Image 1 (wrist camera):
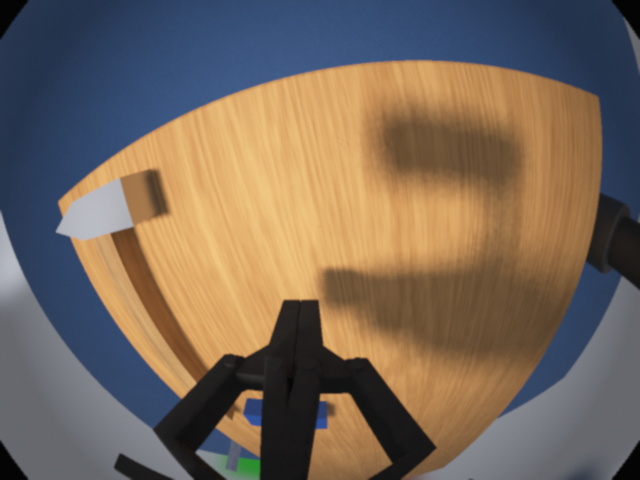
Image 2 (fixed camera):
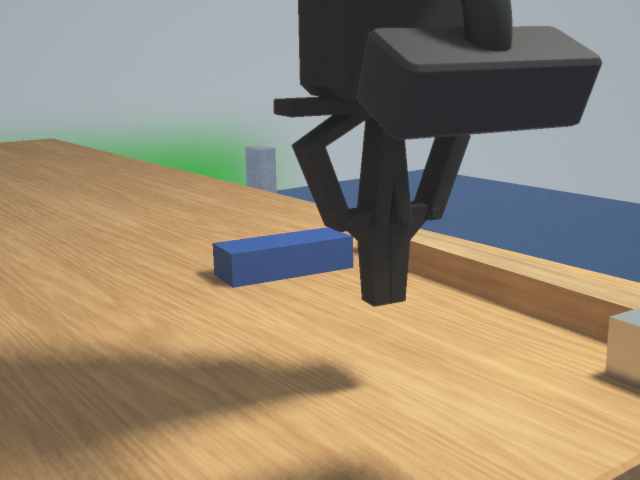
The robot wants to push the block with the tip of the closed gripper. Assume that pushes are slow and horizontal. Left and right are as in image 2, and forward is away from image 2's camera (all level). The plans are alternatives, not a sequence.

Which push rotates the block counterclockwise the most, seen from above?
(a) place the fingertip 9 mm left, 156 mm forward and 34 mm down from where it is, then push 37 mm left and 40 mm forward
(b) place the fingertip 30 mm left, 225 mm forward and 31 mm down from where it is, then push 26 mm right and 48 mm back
(a)

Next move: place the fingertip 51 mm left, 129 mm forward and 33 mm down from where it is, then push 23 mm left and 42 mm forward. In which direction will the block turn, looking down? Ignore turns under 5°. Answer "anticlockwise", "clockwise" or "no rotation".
clockwise

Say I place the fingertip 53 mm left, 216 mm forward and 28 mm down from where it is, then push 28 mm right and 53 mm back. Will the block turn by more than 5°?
Yes.

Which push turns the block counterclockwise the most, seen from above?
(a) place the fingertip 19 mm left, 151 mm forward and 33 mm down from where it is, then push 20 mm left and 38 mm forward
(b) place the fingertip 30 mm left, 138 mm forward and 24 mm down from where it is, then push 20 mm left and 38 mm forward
(a)

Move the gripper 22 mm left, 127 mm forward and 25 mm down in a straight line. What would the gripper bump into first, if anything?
Nothing

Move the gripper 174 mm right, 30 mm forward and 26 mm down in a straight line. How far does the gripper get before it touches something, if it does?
About 111 mm
